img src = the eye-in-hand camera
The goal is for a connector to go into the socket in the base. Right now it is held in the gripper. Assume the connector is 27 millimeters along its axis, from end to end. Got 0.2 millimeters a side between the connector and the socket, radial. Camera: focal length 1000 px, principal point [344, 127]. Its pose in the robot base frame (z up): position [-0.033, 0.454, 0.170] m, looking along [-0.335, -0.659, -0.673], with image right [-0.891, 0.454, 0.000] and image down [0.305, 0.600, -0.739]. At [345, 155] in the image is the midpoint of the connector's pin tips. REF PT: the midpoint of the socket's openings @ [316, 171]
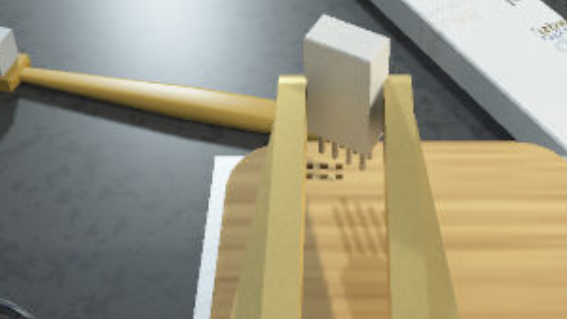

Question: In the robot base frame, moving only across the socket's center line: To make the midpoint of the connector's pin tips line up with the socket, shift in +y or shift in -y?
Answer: -y
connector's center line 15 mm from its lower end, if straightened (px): [345, 85]
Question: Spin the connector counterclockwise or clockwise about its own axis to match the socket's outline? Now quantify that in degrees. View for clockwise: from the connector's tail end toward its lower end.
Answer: counterclockwise, 28.3 deg
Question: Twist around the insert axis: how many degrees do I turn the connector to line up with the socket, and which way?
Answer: 28.3°, counterclockwise
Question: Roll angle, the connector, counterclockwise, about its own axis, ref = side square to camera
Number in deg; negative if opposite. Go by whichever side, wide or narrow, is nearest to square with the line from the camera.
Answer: -27.9
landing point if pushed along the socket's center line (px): [345, 172]
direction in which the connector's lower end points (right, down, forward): [-0.01, 0.67, 0.74]
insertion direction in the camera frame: [0.00, 0.74, 0.67]
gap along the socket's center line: 4 mm
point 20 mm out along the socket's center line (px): [314, 79]
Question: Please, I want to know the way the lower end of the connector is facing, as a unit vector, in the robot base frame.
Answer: [-0.04, -0.09, -0.99]
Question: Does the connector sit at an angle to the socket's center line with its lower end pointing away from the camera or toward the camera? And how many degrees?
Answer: away, 5.8 deg
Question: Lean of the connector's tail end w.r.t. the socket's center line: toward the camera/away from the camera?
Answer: toward
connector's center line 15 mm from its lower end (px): [346, 92]
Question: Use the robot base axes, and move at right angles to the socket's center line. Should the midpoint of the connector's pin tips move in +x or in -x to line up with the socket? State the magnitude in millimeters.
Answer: +x, 4 mm
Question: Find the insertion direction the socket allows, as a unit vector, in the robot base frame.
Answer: [0.00, 0.00, -1.00]
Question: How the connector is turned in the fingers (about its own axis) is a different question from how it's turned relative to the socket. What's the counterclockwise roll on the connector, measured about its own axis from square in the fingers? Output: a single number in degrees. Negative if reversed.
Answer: -28.3
